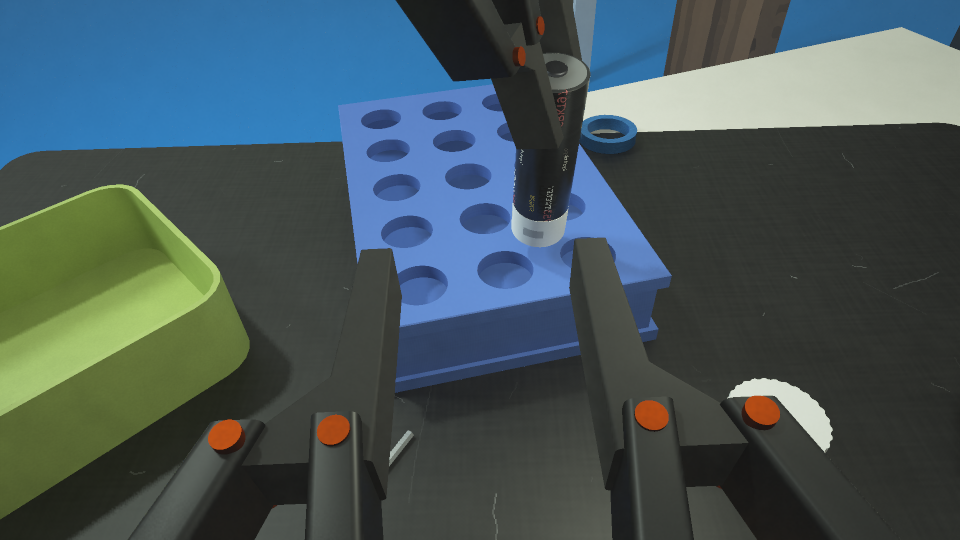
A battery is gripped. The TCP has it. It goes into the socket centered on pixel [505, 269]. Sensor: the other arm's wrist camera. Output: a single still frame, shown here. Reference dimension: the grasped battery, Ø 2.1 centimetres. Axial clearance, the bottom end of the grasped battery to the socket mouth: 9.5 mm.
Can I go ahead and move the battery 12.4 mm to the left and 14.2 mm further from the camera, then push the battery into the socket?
Not yet. That move goes the wrong way. Tilt the battery's top 2 degrees to the left and 10 degrees further from the camera, pivoting on its bottom. Shift the battery 12.4 mm to the left and 14.2 mm nearer to the camera. Then guide it straight in.
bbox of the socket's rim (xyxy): [477, 251, 533, 288]
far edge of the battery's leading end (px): (538, 208)
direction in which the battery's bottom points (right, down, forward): [0.01, 0.62, 0.79]
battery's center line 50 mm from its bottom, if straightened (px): (542, 110)
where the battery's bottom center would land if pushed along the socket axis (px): (537, 246)
